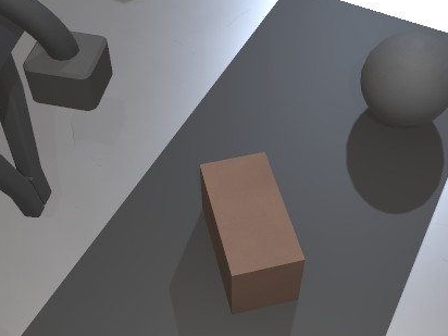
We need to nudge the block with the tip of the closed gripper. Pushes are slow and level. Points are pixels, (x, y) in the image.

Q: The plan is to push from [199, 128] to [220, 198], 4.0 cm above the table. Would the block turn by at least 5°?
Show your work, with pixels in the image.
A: In the image, it goes mostly down.
The center of mass is at [248, 231]. Projected to the push's height, it's at [249, 218].
The push's line passes left of the center of mass.
Pushing down, left of the center of mass, turns it counterclockwise.
Answer: Yes
